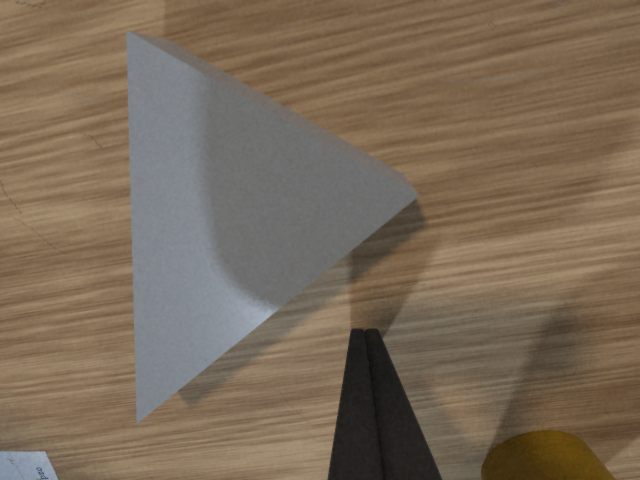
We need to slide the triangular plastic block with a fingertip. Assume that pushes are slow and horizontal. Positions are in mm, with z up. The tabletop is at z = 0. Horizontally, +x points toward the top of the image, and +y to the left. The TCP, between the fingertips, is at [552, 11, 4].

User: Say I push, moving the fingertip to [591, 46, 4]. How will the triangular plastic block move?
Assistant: It slides along with almost no turn.
